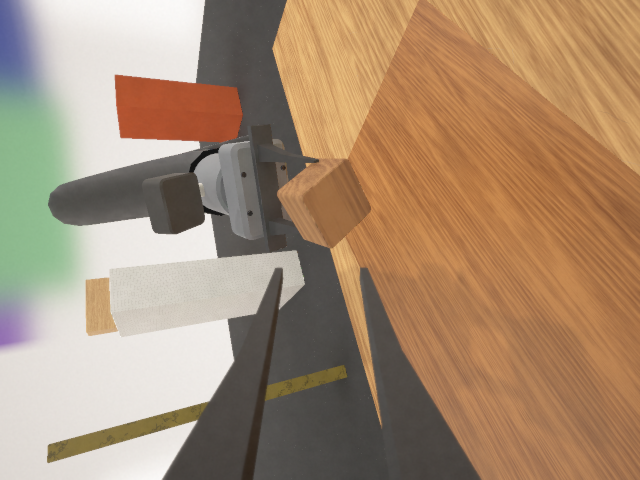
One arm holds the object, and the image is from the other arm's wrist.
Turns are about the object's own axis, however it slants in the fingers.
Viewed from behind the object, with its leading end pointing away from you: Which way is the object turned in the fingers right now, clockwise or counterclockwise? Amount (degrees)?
25.3° clockwise

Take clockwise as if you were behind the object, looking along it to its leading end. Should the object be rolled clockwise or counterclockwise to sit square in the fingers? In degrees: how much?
25.3° counterclockwise

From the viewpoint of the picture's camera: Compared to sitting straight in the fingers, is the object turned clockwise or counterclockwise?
counterclockwise

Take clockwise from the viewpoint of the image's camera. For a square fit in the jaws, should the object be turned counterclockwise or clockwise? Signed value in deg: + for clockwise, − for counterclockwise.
+25.3
